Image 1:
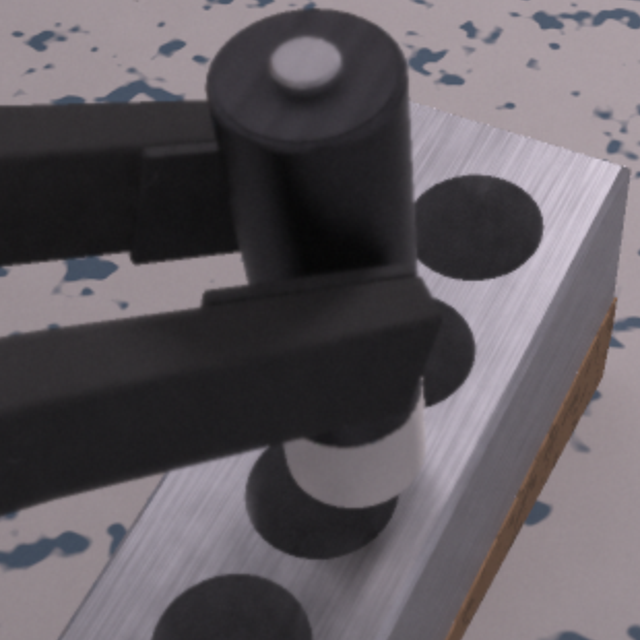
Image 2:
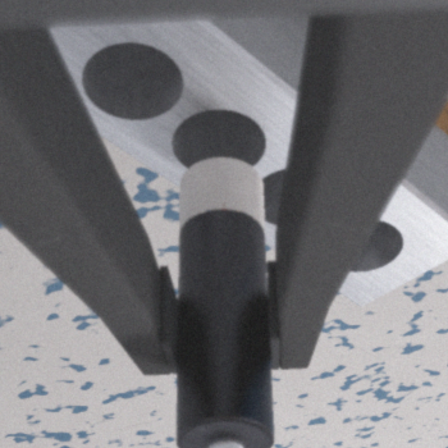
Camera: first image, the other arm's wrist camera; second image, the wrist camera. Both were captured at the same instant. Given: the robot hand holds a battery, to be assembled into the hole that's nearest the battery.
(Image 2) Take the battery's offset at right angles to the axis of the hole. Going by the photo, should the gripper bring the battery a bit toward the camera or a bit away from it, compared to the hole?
A bit toward the camera, 4.4 mm.
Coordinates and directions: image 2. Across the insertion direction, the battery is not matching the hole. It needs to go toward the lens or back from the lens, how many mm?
Toward the lens, 4.4 mm.
